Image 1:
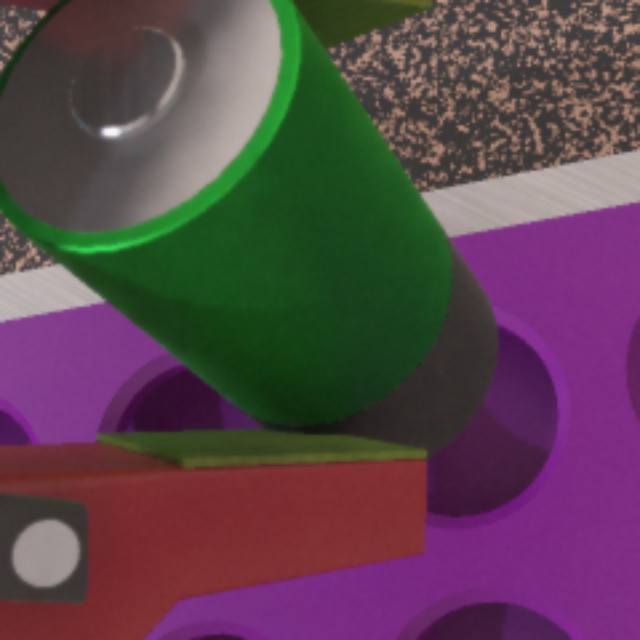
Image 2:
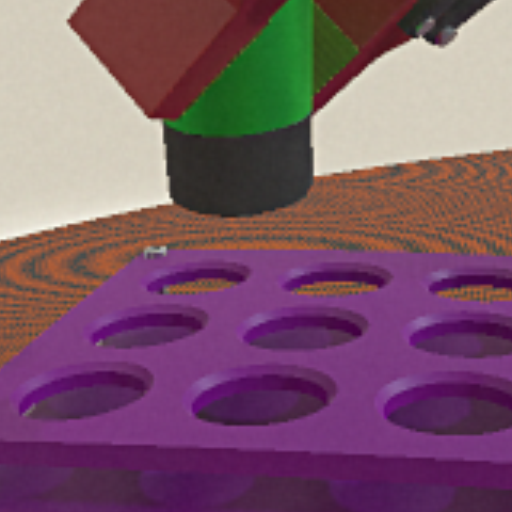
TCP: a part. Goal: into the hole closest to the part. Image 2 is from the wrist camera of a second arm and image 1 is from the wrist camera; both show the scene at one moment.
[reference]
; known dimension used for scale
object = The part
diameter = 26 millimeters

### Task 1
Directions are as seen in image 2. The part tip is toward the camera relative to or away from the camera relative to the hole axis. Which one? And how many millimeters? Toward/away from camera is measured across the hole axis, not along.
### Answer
Away, 1 mm
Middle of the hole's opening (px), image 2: [259, 392]
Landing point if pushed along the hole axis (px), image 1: [463, 413]
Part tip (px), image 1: [377, 358]
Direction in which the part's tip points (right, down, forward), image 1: [0.36, 0.43, 0.83]
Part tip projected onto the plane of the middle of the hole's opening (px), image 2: [254, 392]
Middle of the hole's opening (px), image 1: [455, 413]
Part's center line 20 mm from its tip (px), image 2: [235, 82]
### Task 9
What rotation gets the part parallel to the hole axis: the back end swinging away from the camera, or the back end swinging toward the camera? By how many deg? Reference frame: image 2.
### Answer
Away, 13.7°
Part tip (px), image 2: [240, 185]
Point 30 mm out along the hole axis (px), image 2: [249, 242]
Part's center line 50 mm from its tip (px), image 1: [132, 88]
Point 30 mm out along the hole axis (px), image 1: [394, 375]
